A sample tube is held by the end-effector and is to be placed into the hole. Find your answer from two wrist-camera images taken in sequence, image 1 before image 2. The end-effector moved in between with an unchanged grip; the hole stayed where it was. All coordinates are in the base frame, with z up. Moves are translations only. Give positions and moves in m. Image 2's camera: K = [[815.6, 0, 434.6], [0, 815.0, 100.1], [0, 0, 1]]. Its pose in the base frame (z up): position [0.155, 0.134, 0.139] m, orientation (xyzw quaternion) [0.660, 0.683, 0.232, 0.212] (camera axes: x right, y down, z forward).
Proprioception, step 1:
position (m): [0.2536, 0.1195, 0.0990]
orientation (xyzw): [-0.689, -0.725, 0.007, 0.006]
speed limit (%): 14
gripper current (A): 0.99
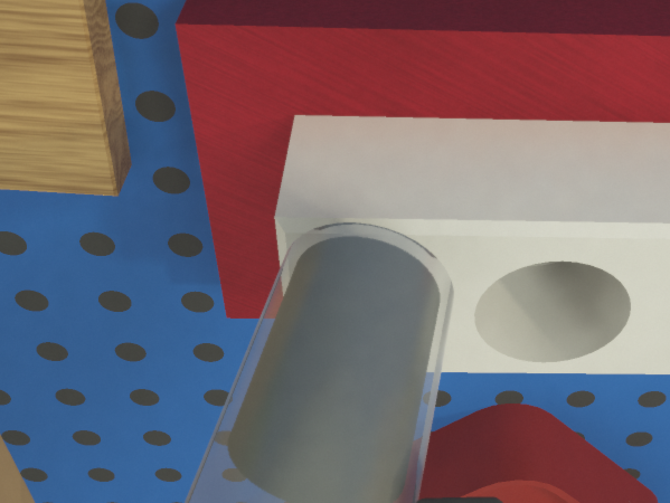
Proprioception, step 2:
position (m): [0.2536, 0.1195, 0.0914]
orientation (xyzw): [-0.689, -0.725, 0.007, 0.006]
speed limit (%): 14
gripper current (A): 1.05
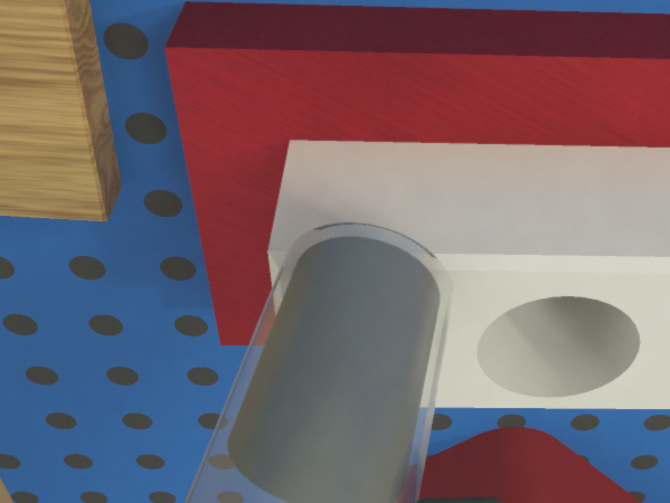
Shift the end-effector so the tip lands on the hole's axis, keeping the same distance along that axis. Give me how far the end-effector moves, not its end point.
[0.0201, 0.0327, 0.0000]
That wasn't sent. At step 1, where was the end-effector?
[0.2536, 0.1195, 0.0990]
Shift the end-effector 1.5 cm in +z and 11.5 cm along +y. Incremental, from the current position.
[0.0000, 0.1150, 0.0150]
